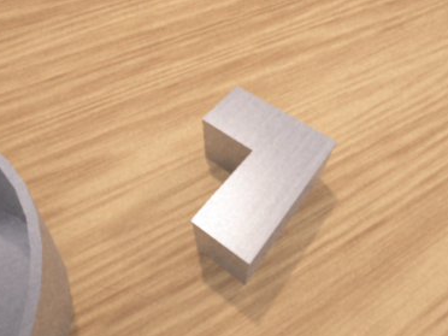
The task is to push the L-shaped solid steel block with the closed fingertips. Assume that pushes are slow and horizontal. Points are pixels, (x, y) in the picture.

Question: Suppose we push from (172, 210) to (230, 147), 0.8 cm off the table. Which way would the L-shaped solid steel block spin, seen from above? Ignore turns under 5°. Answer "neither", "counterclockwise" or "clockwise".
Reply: clockwise
